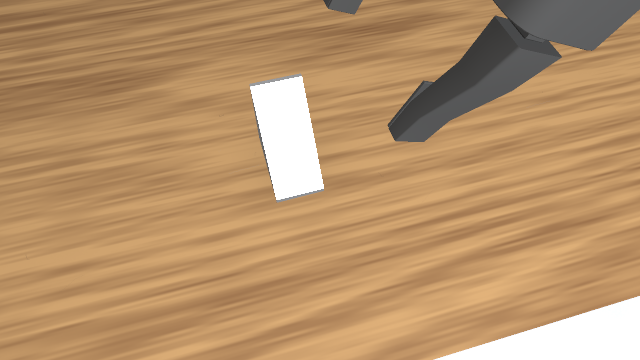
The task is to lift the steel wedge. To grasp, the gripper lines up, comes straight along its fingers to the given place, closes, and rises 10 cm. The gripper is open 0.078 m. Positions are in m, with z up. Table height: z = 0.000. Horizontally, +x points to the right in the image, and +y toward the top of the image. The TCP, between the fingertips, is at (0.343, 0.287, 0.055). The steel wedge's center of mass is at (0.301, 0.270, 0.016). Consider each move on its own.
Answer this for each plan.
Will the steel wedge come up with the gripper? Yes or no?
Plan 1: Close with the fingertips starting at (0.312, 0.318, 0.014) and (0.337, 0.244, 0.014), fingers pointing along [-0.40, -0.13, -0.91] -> No
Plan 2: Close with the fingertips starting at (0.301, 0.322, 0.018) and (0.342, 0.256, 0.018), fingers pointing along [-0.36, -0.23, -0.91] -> No
